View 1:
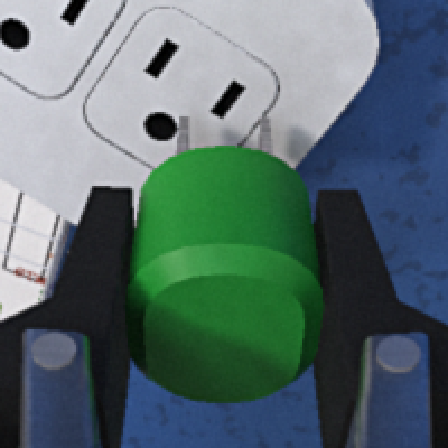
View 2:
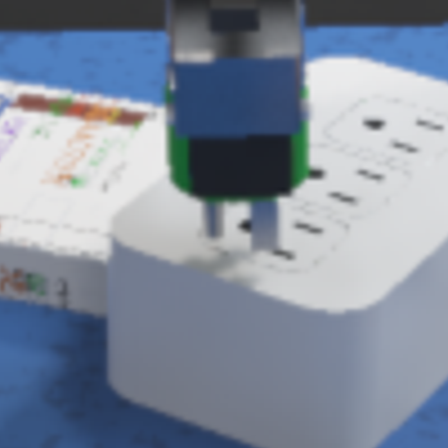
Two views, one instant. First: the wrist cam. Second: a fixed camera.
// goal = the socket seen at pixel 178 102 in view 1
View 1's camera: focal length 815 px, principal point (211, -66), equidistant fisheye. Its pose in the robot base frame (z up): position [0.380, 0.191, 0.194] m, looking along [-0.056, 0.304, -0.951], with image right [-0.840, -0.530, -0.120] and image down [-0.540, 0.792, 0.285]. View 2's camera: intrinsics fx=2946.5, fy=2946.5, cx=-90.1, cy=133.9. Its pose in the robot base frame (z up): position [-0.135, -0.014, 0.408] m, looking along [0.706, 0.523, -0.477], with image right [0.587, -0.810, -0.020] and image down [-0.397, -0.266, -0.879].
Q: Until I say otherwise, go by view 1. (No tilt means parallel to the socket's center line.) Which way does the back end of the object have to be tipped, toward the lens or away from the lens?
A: Toward the lens
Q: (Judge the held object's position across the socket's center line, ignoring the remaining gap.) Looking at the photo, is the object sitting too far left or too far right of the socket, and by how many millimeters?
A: Too far right, 9 mm
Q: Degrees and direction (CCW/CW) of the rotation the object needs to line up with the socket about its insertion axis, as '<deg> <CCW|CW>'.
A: 31 CW
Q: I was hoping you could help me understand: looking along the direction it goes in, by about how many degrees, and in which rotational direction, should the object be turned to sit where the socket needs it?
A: 31° clockwise
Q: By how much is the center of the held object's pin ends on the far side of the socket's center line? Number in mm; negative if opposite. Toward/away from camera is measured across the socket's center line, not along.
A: +6
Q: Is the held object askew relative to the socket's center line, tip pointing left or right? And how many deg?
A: 7° left
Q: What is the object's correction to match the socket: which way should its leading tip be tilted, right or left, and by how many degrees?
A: Right, 7 degrees
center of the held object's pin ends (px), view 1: (223, 157)
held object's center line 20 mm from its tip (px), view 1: (223, 239)
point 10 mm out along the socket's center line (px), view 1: (168, 132)
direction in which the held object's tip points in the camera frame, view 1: [0.01, -0.35, 0.94]
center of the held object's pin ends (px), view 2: (241, 233)
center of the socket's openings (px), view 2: (273, 233)
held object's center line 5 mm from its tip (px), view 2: (240, 215)
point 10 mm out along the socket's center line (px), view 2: (275, 194)
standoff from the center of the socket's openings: 4 mm
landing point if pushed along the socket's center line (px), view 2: (240, 251)
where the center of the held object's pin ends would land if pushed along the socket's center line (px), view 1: (226, 143)
